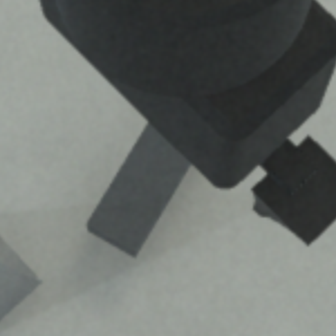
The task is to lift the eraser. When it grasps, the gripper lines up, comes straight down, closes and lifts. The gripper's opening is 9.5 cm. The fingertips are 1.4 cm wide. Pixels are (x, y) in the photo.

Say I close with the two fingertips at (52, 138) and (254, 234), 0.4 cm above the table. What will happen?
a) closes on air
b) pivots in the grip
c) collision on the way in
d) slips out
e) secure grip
e
